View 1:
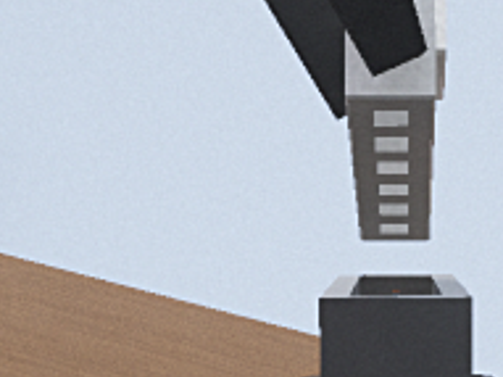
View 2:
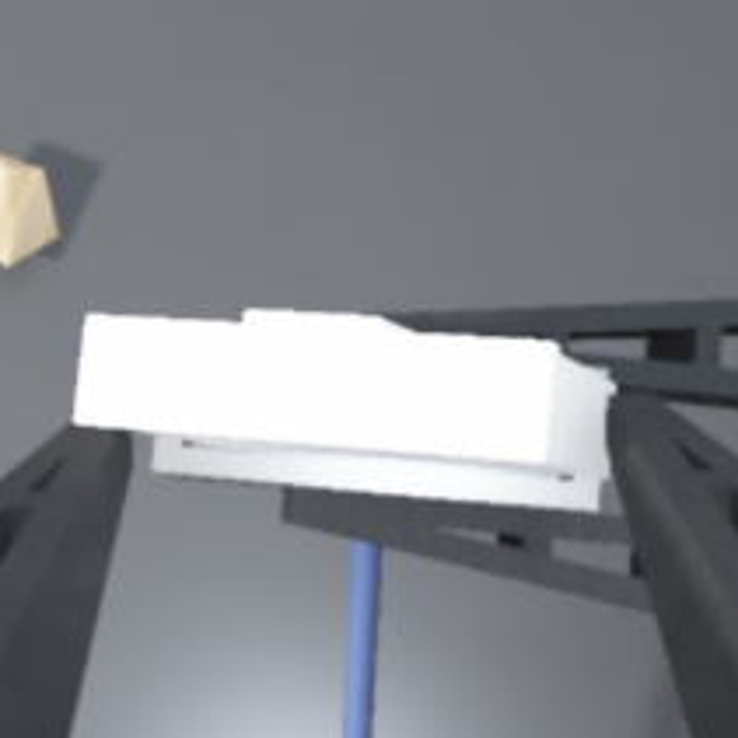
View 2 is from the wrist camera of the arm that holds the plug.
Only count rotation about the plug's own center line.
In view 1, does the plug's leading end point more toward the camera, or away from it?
Toward
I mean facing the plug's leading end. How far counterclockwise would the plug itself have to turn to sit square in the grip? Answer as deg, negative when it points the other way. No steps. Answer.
-8
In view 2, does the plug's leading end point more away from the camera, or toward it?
Away
